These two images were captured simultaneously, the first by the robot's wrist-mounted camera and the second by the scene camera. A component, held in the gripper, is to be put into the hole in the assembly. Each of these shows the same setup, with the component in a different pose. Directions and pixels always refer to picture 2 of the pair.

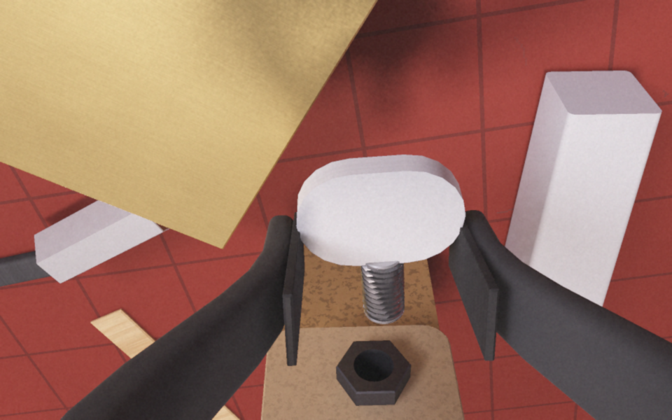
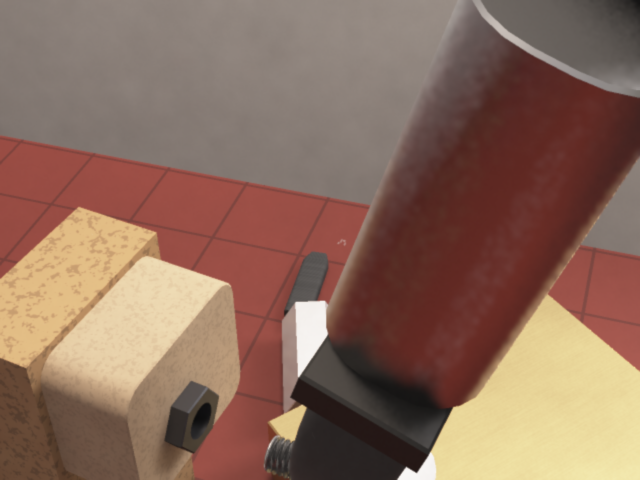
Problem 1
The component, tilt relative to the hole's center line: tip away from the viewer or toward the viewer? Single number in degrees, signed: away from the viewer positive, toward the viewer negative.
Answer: -2

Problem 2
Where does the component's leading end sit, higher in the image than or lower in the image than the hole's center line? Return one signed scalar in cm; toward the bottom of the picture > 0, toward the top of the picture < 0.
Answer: +0.10

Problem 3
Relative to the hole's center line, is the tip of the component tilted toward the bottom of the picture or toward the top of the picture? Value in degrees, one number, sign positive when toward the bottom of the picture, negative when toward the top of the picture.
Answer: +3

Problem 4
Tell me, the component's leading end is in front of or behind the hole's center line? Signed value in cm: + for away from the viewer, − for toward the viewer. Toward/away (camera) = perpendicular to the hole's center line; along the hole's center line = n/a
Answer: -0.24

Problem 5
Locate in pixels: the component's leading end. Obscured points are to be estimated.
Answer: (271, 452)

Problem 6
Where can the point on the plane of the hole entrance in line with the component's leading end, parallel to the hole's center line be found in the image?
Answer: (196, 423)

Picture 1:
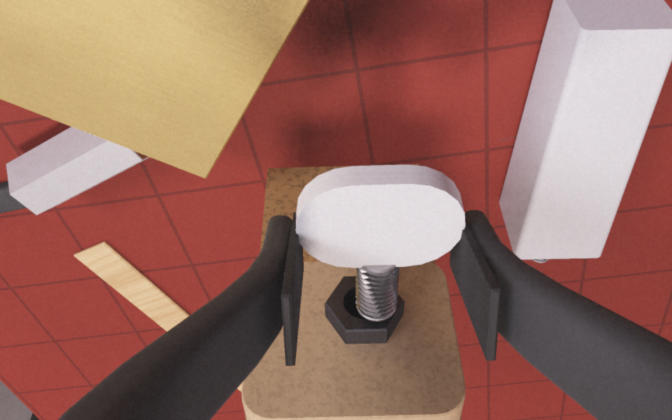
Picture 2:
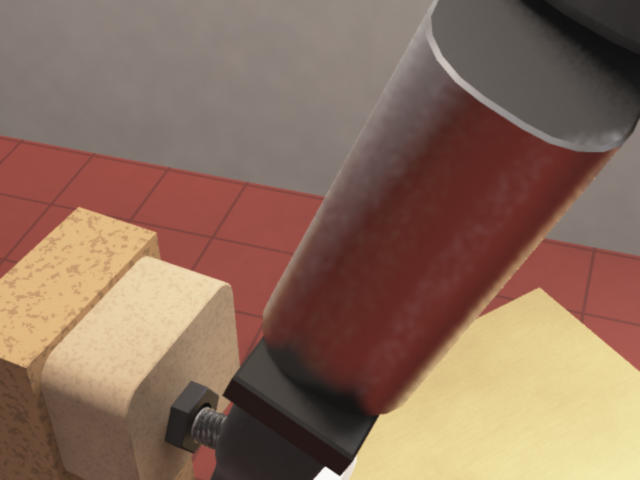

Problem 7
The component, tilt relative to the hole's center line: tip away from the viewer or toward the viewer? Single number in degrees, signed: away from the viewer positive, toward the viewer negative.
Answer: 0

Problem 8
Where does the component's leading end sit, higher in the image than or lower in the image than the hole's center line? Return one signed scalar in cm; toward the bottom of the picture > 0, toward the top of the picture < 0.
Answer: +0.09

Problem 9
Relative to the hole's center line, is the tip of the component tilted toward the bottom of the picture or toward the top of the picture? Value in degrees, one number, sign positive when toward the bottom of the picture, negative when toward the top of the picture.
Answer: 0

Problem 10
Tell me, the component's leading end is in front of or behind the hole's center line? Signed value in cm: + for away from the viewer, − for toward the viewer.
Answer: -0.36

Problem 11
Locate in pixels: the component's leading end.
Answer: (200, 424)

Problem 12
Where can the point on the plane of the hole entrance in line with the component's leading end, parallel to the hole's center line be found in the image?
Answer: (195, 422)

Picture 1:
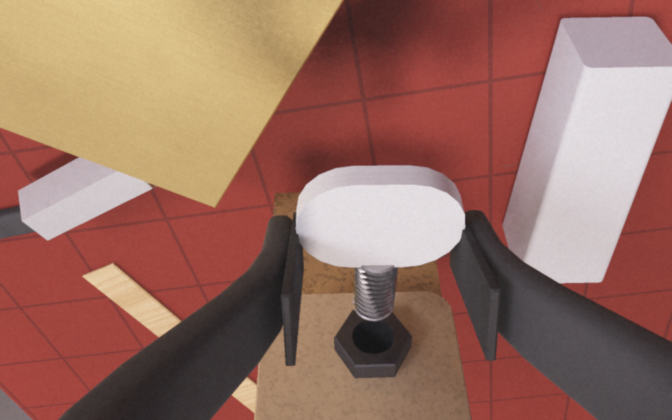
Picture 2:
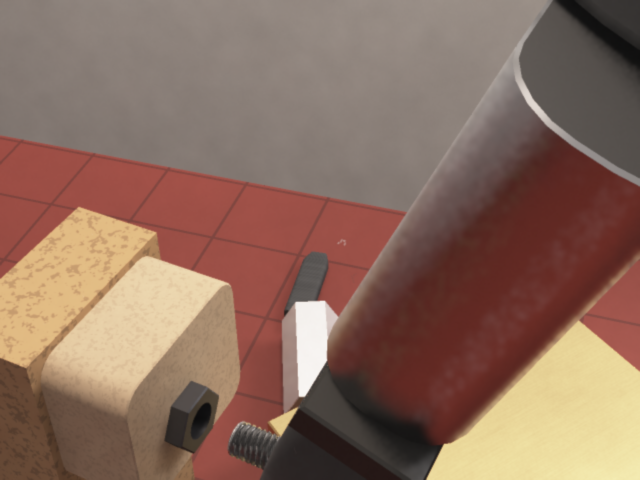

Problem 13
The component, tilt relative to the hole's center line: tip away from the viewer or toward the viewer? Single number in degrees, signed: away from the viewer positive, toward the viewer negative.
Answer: +1

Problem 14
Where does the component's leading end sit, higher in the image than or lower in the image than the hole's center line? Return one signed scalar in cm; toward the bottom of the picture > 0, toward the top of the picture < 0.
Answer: +0.07

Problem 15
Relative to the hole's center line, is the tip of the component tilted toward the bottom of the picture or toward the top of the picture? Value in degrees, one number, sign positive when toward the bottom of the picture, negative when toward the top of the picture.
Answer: -1

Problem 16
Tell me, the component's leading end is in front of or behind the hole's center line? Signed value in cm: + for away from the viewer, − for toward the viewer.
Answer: +0.12

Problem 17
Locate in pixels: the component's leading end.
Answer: (236, 438)

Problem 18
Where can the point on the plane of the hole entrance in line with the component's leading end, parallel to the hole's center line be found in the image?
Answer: (201, 424)
